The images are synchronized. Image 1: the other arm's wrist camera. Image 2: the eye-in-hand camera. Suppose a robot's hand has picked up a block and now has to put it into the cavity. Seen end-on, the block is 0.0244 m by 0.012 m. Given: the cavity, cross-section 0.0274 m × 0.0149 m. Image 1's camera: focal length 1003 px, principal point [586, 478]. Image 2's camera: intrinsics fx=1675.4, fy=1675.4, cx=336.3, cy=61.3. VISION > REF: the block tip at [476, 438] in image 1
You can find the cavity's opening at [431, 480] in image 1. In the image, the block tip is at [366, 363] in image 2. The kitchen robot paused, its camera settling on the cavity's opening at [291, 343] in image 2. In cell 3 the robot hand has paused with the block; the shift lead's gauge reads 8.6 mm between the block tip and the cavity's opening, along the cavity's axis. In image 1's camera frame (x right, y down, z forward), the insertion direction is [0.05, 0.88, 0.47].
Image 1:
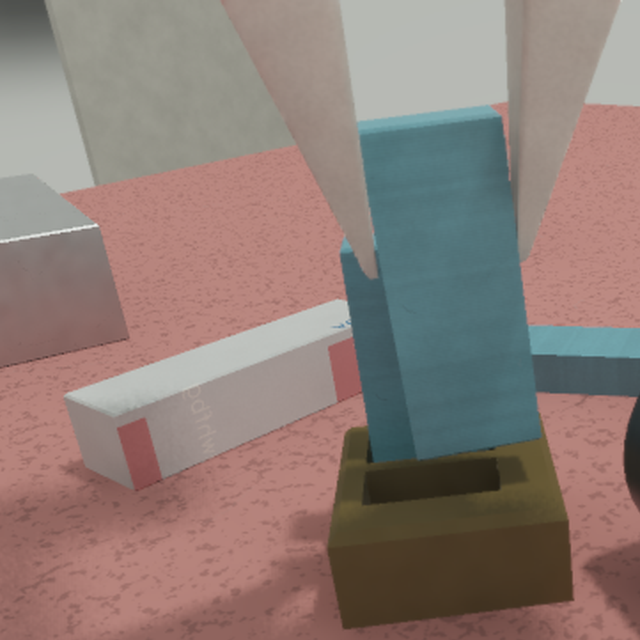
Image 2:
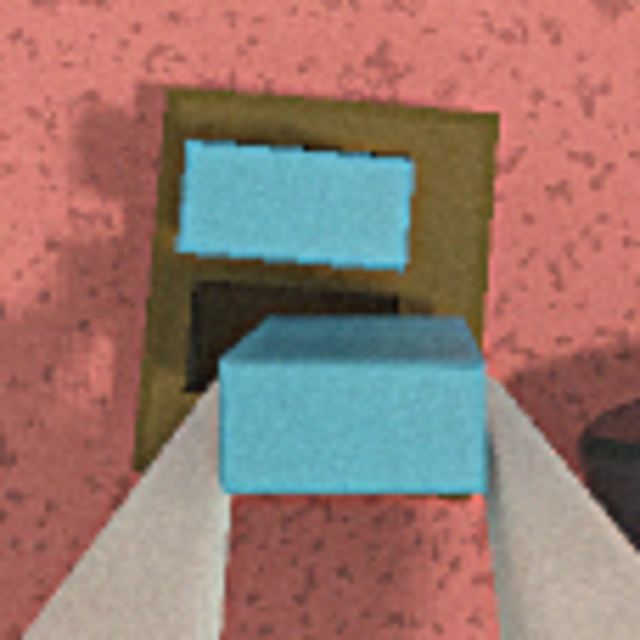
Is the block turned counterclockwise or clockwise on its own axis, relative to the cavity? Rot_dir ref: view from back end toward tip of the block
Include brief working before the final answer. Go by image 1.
Across its tip, its midline runs from [418, 449] to [533, 428]
Matched to the cavity, that would run from [418, 447] to [534, 430]
So it's rolled about 5° counterclockwise
Answer: counterclockwise
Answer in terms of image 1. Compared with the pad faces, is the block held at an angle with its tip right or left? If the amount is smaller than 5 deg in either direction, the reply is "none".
none
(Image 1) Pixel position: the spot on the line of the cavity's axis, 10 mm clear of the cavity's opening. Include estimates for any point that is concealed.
[425, 436]
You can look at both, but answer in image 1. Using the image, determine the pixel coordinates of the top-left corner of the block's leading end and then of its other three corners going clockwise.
[416, 438], [528, 418], [538, 439], [420, 460]
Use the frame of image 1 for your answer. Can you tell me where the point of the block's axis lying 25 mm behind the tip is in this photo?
[457, 319]
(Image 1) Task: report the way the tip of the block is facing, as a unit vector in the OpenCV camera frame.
[0.09, 0.88, 0.47]
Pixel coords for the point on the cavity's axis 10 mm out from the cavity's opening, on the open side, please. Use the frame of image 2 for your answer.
[289, 350]
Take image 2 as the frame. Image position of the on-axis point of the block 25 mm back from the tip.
[361, 384]
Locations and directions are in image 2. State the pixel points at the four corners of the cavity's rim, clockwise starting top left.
[193, 278], [399, 295], [390, 409], [183, 392]
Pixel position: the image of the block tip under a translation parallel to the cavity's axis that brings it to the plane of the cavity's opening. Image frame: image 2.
[365, 356]
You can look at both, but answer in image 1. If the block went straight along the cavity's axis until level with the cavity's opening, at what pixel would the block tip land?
[480, 477]
